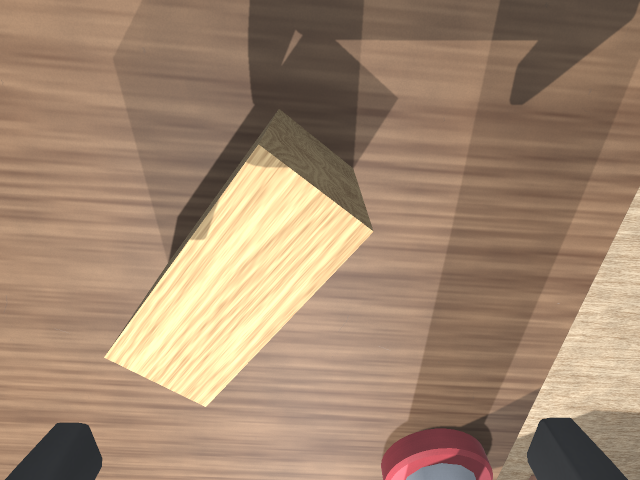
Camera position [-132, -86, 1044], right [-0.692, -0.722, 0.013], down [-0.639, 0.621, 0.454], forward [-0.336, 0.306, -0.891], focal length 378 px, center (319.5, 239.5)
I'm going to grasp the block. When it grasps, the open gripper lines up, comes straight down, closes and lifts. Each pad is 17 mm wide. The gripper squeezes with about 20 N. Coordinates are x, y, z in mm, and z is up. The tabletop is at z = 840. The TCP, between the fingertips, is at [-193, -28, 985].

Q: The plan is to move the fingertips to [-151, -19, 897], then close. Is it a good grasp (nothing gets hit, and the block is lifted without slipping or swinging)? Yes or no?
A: No

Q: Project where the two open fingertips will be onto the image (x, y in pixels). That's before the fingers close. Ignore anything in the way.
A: [103, 207] and [355, 207]

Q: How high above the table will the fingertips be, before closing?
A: 57 mm

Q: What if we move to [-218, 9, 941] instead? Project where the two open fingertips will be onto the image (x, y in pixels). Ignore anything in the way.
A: [160, 409] and [425, 406]

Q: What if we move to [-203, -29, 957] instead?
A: [172, 371] and [505, 368]

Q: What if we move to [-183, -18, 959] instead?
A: [92, 360] and [441, 358]
